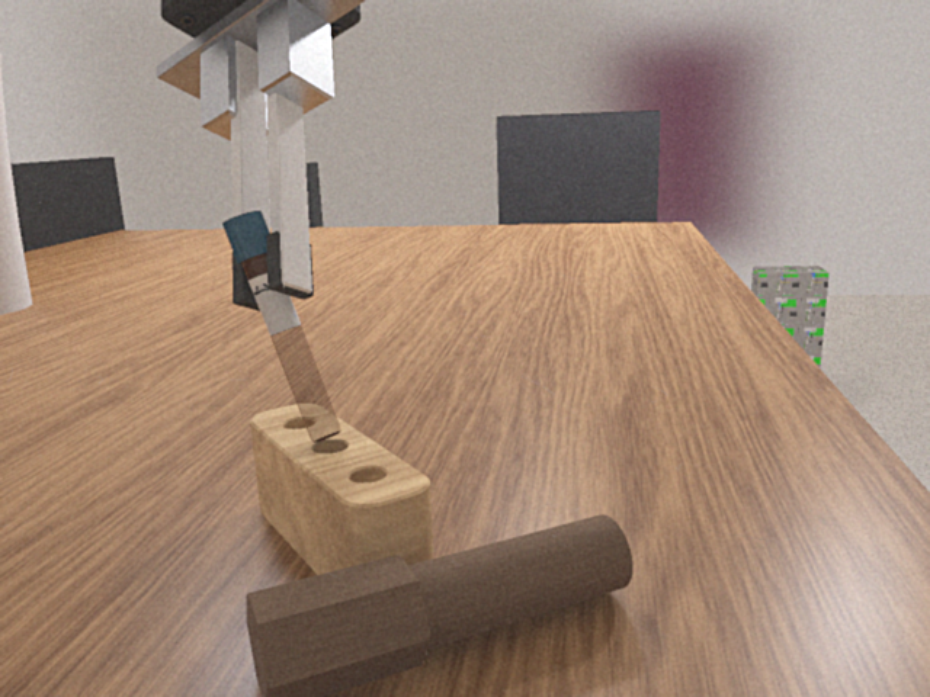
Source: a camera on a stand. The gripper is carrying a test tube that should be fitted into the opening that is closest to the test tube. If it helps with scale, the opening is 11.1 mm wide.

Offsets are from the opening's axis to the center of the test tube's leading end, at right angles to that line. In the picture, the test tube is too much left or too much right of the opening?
Too much left
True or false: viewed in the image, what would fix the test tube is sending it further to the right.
True
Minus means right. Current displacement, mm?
0.8 mm
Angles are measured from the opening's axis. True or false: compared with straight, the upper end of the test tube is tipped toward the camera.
False
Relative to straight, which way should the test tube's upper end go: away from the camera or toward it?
Its upper end should go toward the camera.
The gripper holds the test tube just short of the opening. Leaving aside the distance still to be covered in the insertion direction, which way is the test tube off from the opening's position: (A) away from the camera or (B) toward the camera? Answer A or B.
A
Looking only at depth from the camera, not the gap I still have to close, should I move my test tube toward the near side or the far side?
Toward the near side.
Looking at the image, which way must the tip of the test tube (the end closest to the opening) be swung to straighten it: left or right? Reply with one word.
left
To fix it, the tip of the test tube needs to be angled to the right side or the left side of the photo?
It needs to be angled to the left side.
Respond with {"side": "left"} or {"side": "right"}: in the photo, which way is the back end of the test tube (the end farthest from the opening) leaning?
{"side": "left"}
